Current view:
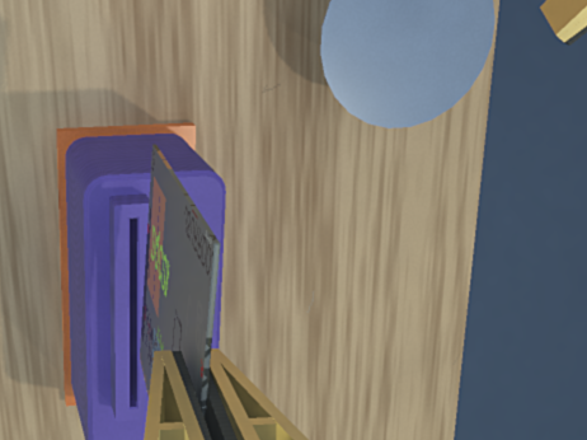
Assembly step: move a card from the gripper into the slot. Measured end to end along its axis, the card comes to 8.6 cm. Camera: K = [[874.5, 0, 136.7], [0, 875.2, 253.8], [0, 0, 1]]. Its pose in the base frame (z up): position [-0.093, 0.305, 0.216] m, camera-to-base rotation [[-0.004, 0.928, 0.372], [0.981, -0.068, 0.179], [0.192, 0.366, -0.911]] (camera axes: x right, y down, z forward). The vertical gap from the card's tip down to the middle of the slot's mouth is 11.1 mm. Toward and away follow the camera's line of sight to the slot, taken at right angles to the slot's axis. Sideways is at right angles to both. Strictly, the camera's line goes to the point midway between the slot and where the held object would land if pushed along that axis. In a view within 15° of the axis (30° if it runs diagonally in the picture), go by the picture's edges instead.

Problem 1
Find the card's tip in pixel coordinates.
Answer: (147, 254)
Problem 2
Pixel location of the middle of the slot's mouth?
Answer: (133, 317)
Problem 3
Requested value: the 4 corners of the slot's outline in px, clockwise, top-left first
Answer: (129, 220), (137, 219), (137, 406), (129, 407)
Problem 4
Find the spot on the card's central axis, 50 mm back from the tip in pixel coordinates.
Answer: (173, 329)
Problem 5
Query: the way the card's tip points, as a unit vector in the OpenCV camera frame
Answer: [-0.08, -0.28, 0.96]
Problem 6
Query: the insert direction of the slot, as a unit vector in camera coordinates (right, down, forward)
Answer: [-0.19, -0.37, 0.91]
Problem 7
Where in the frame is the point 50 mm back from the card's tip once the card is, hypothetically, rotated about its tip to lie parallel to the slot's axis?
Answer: (200, 350)
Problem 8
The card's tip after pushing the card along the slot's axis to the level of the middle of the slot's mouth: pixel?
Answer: (138, 238)
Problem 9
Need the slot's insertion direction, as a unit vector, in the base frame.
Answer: [0.00, 0.00, -1.00]
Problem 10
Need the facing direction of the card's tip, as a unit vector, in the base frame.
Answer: [0.09, 0.11, -0.99]
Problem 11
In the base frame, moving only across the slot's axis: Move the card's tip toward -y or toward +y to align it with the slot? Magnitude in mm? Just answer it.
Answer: -y, 1.3 mm
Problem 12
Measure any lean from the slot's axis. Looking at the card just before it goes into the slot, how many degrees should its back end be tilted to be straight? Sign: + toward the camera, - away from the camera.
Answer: -7°
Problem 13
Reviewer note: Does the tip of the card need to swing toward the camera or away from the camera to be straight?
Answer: The tip needs to swing 7° toward the camera.
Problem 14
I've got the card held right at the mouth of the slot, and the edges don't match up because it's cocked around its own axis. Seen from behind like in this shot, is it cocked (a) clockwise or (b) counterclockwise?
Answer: a
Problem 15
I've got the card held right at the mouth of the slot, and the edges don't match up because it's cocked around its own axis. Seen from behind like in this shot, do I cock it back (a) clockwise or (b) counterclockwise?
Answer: b
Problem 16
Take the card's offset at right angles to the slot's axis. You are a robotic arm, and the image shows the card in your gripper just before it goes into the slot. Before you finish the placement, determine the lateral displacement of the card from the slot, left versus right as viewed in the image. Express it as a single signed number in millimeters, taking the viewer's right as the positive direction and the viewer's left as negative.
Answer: +10.2 mm
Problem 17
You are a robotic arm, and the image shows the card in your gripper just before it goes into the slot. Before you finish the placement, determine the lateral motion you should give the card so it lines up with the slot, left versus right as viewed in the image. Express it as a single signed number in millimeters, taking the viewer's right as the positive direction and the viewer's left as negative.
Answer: -10.2 mm
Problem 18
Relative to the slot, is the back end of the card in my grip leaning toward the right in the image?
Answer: No
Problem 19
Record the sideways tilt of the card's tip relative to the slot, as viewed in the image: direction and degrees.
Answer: Right, 3°
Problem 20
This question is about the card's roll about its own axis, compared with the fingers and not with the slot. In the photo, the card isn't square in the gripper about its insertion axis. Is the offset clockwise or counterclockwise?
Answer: Clockwise
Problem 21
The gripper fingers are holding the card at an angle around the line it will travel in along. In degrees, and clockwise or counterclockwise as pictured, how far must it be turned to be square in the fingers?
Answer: 4 degrees, counterclockwise
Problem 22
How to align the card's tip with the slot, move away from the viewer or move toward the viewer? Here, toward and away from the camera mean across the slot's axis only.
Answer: Away
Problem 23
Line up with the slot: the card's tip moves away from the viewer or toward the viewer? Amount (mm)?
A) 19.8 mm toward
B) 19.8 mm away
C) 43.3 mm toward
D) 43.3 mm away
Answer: B
